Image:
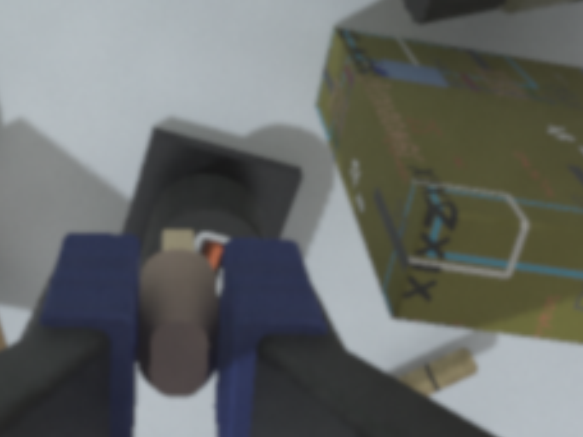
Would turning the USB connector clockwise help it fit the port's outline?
Yes.

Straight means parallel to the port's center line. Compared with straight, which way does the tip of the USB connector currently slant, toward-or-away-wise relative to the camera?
Away from the camera

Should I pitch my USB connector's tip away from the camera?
No.

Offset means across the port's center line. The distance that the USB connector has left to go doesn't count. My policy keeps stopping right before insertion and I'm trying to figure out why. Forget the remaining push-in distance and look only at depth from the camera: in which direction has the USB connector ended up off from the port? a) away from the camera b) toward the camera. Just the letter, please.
b

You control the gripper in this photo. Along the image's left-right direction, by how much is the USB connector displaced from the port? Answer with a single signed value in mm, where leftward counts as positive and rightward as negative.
+4.7 mm
